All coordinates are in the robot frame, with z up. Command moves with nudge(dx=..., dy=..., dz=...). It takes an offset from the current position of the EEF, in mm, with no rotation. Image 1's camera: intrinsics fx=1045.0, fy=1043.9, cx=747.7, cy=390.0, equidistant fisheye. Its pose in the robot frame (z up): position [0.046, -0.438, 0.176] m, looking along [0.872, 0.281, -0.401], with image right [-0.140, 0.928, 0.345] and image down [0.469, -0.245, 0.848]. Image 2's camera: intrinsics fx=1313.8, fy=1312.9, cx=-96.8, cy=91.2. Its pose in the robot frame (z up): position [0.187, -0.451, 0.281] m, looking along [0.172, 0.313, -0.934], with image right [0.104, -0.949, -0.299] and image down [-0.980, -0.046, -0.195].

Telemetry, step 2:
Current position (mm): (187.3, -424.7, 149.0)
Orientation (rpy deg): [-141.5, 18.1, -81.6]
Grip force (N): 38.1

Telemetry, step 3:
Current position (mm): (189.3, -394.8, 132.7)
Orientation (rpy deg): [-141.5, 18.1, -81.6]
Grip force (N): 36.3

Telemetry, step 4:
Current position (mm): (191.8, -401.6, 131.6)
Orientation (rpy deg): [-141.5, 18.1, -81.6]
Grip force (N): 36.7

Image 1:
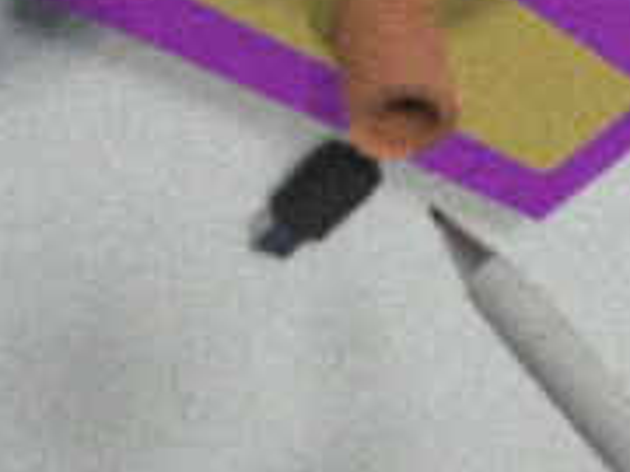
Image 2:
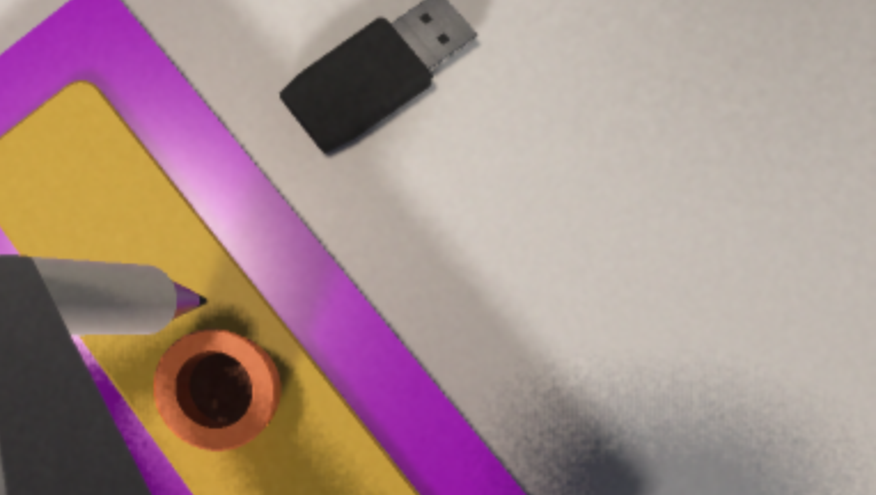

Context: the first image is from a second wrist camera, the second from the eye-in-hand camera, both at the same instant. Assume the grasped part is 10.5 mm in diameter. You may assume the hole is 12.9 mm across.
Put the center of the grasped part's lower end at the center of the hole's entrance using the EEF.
nudge(dx=-14.4, dy=-1.6, dz=-8.5)
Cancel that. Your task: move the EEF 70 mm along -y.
nudge(dx=0.0, dy=-70.0, dz=0.0)
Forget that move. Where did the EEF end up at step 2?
(187.3, -424.7, 149.0)
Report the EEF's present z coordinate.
131.6
